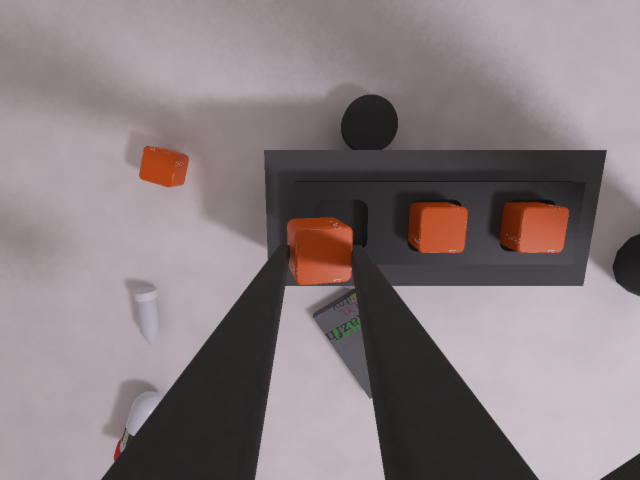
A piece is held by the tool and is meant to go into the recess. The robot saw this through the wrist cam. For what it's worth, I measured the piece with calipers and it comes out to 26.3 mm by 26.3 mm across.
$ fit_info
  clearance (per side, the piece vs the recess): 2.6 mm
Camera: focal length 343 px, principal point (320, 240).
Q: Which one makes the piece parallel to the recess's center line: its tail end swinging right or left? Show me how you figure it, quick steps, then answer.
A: Leading end at (312, 243)
20 mm back along its center line: (322, 253)
If it were straight, that would be at (311, 252)
The difference has a component of 10.1 px right
At about 2.19 px/mm, that's 10.1 / 2.19 = 4.6 mm
Its tail end leans asin(4.6 / 20) = 13° that way, so its leading end points left
So: left
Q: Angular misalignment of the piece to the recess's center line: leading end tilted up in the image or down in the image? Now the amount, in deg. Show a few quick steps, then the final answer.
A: Leading end at (312, 243)
20 mm back along its center line: (322, 253)
If it were straight, that would be at (311, 252)
The difference has a component of 0.7 px down in the image
At about 2.12 px/mm, that's 0.7 / 2.12 = 0.3 mm
Its tail end leans asin(0.3 / 20) = 1° that way, so its leading end points up in the image
So: up, 1°
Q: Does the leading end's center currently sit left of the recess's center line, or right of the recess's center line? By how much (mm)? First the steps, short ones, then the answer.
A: Leading end at (312, 243), recess at (341, 225)
Gap along the axis ≈ 31.5 mm
Pushed straight in, it lands at (313, 231)
Its miss has a component of 27.4 px left
Scale that way ≈ 1.66 px/mm
Offset = 27.4 / 1.66 = 16.5 mm
So: left, 16.5 mm
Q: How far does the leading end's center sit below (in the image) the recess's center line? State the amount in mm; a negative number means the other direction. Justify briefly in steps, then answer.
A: Leading end at (312, 243), recess at (341, 225)
Gap along the axis ≈ 31.5 mm
Pushed straight in, it lands at (313, 231)
Its miss has a component of 5.4 px down in the image
Scale that way ≈ 1.64 px/mm
Offset = 5.4 / 1.64 = 3.3 mm
So: +3.3
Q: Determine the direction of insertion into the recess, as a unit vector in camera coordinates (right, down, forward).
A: [0.00, -0.22, 0.98]
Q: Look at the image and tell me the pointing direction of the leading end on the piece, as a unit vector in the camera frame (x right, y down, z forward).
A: [-0.23, -0.23, 0.95]
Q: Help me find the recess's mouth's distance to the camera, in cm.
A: 20.6 cm
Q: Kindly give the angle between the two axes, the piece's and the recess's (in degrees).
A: 13°
